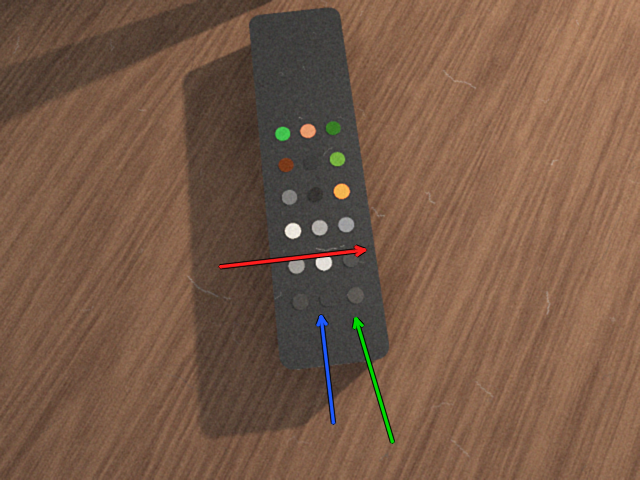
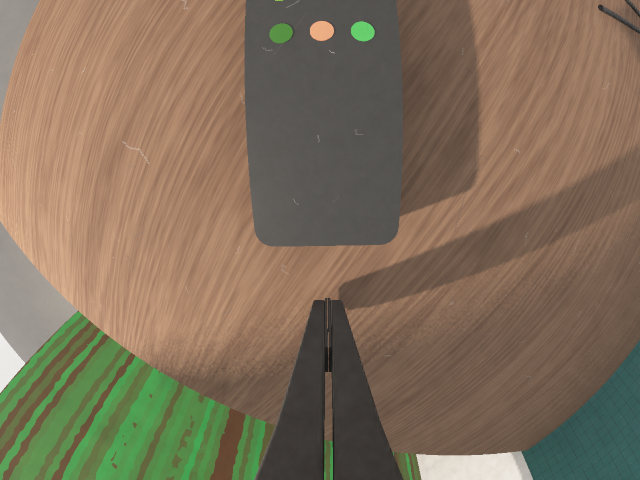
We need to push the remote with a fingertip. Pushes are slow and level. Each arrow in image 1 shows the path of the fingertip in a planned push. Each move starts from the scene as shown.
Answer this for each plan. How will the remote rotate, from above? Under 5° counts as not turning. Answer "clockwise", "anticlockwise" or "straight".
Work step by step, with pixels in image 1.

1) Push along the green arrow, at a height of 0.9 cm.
Center of mass: (313, 177)
Path: (392, 441) to (356, 318)
The line of the push goes through the center of mass.
That leaves almost no lever to turn it.
Answer: straight

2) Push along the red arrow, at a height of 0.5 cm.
Center of mass: (313, 177)
Path: (220, 266) to (364, 250)
Looking along the push, its line passes 3.7 cm right of the center of mass.
Pushing on the right turns it counterclockwise.
Answer: anticlockwise
